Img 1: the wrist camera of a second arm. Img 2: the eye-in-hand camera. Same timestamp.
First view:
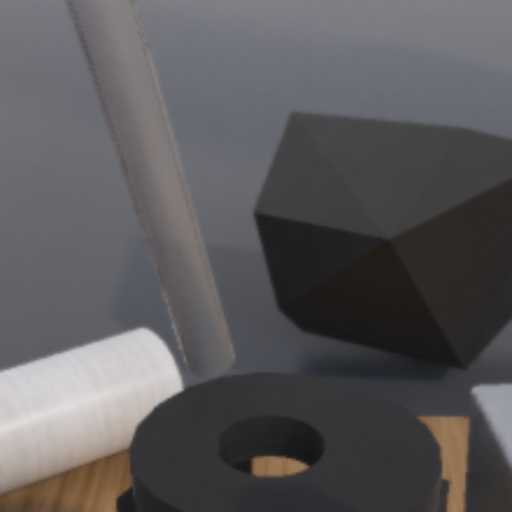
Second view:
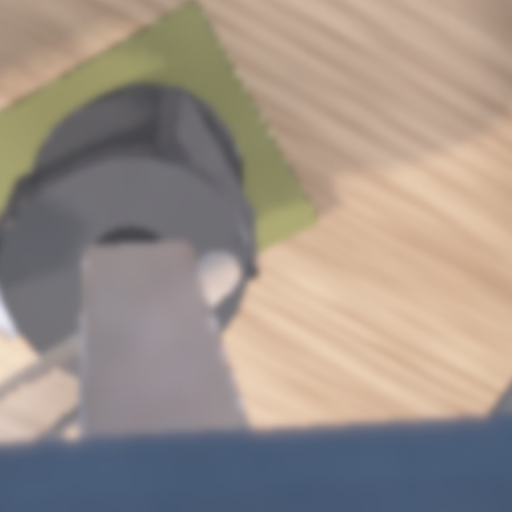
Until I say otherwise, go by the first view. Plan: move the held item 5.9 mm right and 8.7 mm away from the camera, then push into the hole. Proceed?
No. That move goes the wrong way. Swing the held item's rear end 11° right and 15° away from the camera, pivoting on its leading end. Move the held item 5.9 mm right and 8.7 mm toward the camera. Then guide it straight in.
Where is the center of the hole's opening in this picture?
(270, 444)
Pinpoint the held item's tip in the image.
(210, 359)
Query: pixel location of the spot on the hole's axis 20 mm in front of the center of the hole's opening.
(270, 259)
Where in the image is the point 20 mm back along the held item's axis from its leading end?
(162, 203)
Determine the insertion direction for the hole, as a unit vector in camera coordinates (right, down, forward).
[0.02, 0.81, 0.59]
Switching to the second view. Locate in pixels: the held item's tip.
(217, 272)
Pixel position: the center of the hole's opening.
(131, 267)
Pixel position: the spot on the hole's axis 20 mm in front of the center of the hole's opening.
(121, 337)
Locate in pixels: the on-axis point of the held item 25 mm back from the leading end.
(182, 298)
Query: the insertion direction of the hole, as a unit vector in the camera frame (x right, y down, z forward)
[0.03, -0.43, 0.90]
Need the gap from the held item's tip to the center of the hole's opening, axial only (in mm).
4.9
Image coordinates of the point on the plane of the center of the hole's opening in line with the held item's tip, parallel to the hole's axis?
(217, 257)
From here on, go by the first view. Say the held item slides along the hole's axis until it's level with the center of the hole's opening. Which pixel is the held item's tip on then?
(211, 400)
